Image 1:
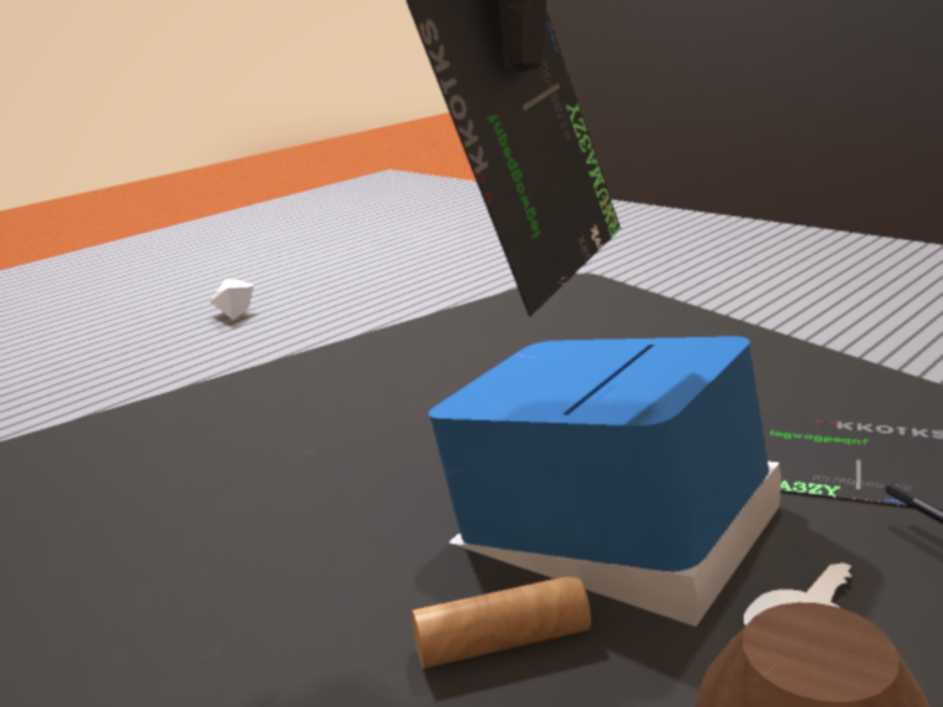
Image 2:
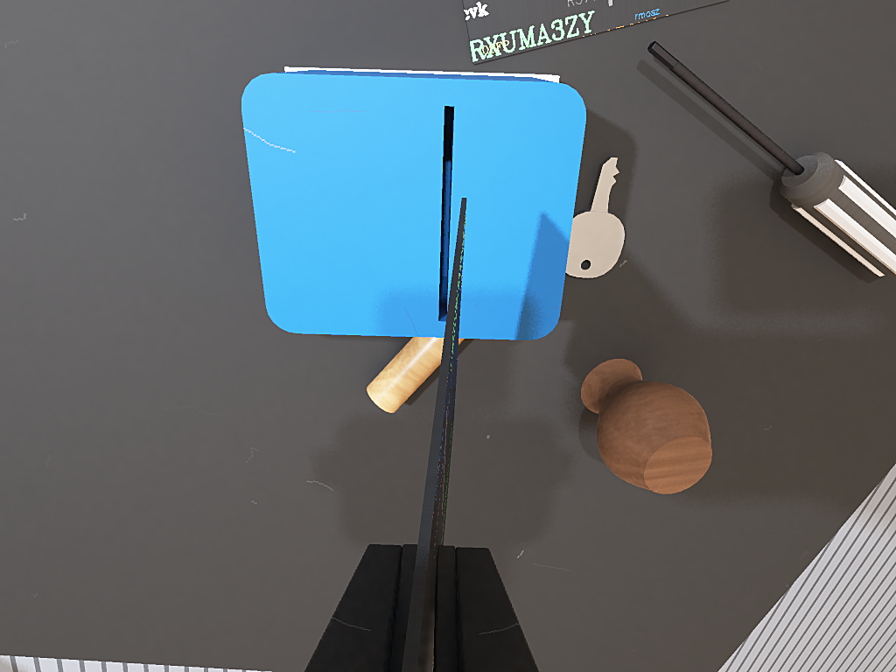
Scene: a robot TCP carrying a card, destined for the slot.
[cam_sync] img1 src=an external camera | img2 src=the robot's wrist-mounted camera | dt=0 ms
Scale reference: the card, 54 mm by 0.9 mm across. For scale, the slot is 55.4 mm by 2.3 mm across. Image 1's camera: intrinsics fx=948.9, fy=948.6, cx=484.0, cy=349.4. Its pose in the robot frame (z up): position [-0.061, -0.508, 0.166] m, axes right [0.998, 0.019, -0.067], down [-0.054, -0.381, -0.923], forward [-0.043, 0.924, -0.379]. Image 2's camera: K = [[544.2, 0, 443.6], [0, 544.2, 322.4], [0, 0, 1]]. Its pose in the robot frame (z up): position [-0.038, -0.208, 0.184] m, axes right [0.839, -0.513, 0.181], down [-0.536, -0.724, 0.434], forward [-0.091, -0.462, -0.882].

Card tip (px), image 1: (578, 270)
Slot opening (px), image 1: (611, 377)
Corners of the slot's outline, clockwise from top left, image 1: (561, 414), (648, 344), (655, 344), (568, 414)
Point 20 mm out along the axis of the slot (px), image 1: (598, 312)
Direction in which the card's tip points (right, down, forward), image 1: [0.36, 0.87, 0.35]
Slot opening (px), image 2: (445, 223)
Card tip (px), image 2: (457, 323)
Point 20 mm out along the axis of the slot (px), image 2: (445, 247)
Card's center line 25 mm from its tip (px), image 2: (449, 409)
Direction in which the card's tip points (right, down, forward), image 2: [0.08, -0.57, 0.82]
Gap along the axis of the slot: 35.7 mm
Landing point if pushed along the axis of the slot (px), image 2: (455, 263)
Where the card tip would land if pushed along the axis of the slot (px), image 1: (603, 391)
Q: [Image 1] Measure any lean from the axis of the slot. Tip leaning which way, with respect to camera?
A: Away from the camera.
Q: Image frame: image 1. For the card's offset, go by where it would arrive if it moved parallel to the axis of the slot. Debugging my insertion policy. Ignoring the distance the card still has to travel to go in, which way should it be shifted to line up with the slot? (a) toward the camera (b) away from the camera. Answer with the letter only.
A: b
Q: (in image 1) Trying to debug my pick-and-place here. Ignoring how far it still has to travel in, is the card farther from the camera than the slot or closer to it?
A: Closer
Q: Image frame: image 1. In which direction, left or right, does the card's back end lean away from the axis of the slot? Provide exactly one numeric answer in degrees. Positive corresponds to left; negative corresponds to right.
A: 8
